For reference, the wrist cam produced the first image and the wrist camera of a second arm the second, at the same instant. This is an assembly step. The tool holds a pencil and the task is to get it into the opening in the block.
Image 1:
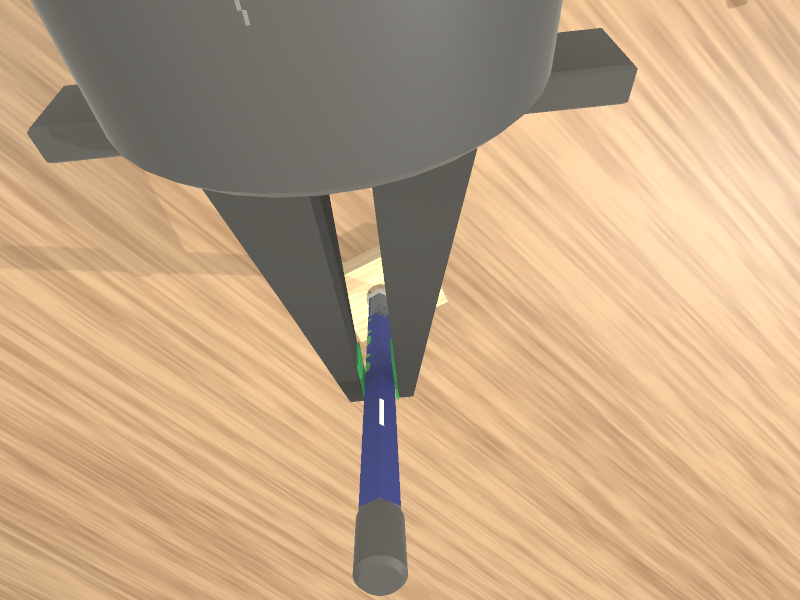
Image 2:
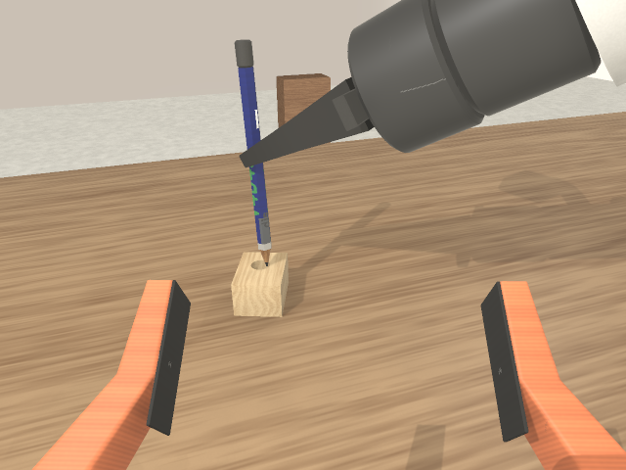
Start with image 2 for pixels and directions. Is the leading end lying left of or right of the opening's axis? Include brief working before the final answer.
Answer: Leading end at (267, 266), opening at (260, 264)
Gap along the axis ≈ 0.2 mm
Pushed straight in, it lands at (267, 266)
Its miss has a component of 6.4 px right
Scale that way ≈ 1.51 px/mm
Offset = 6.4 / 1.51 = 4.2 mm
Answer: Right
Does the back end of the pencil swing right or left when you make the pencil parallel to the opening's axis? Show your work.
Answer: Leading end at (267, 266)
50 mm back along its center line: (259, 195)
If it were straight, that would be at (262, 196)
The difference has a component of 3.4 px left
At about 1.62 px/mm, that's 3.4 / 1.62 = 2.1 mm
Its back end leans asin(2.1 / 50) = 2° that way, so its leading end points right
Answer: Right
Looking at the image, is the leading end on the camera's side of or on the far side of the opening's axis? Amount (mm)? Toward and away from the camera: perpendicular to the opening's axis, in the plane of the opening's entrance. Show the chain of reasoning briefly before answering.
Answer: Image 2: leading end at (267, 266), opening at (260, 264)
Image 1: leading end at (379, 287), opening at (380, 298)
Let g be the gap along the axis, d the offset away from image 2's camera, and s the offset to the right in image 2
s ≈ 4.2 mm
In image 2 it looks -1.2 mm out along the axis: 0.87 g + 0.5 d = -1.2
In image 1 it looks -0.5 mm across the axis (right is positive): -0.79 d - 0.61 s = -0.5
Solving: g = 0.1 mm, d = -2.6 mm
Answer: Camera's side, 2.6 mm
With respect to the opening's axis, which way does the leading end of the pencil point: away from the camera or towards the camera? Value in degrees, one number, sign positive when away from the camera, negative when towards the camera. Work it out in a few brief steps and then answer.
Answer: If it were straight, the pencil would be seen about 60° from end-on
It's seen about 61° from end-on
Its back end leans 61 - 60 = 1° away from the camera, so its leading end points towards the camera
Answer: -1
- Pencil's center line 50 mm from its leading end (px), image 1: (379, 339)
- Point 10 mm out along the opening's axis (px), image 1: (380, 306)
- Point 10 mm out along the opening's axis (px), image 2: (259, 251)
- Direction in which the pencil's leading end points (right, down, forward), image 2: [0.06, 0.91, 0.41]
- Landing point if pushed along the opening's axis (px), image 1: (379, 287)
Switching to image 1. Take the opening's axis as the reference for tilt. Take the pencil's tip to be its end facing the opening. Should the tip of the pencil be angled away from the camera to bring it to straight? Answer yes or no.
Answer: yes
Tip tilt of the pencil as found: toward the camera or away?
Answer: As found, the tip is tilted 3° toward the camera.
